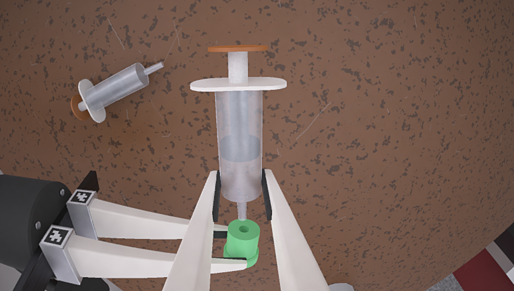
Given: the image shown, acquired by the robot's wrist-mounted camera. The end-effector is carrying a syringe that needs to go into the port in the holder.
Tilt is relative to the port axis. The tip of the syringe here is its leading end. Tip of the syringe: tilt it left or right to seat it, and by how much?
Left by 7°
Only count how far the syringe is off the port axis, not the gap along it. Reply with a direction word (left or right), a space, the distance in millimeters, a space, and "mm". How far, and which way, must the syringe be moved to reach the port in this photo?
right 1.7 mm
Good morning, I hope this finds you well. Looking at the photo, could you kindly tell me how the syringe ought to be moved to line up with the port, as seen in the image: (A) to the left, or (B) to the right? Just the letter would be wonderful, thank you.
B
